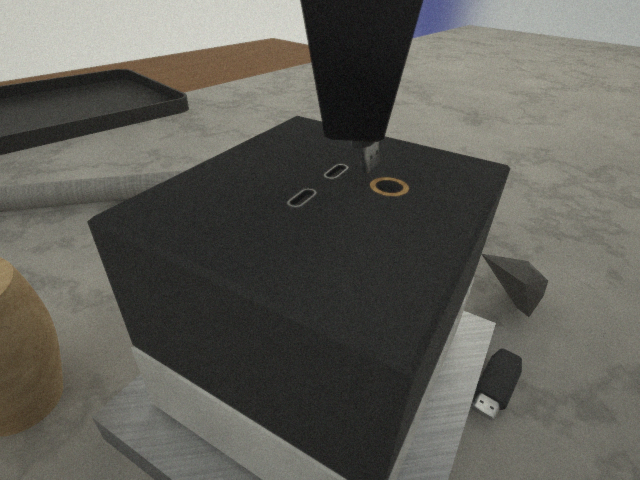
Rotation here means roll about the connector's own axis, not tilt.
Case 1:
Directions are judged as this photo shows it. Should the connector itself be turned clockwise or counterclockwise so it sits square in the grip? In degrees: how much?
Counterclockwise, 23°
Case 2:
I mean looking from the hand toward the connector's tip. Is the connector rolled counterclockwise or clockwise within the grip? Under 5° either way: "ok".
Clockwise
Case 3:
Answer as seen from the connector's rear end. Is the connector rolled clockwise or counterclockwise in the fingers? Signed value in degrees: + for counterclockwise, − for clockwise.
-23
